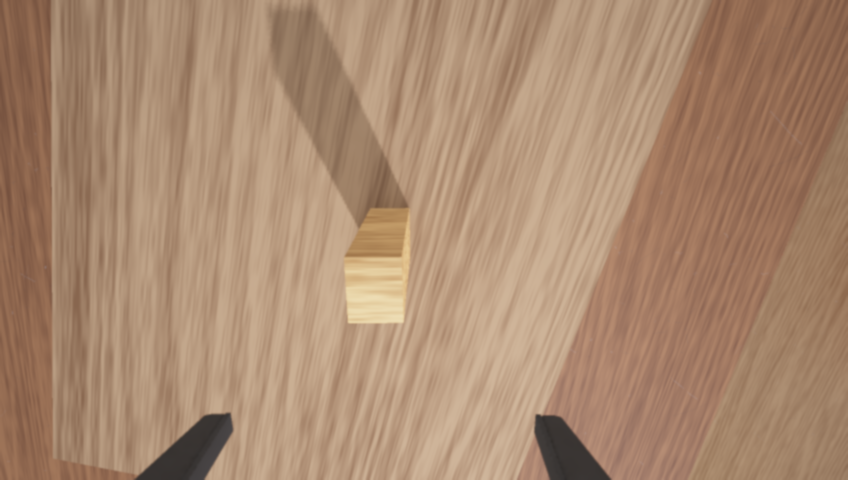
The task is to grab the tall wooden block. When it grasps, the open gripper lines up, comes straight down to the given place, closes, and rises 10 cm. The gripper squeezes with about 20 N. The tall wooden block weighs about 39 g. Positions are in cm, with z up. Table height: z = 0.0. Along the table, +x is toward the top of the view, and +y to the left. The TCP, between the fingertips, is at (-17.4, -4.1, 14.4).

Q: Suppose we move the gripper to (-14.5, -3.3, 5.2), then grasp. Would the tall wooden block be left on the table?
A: No.

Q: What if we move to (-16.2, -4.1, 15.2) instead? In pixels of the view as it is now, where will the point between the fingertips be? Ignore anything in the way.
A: (379, 406)

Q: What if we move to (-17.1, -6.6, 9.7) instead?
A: (453, 336)

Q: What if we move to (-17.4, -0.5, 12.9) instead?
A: (284, 391)

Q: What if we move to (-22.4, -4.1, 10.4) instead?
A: (395, 449)
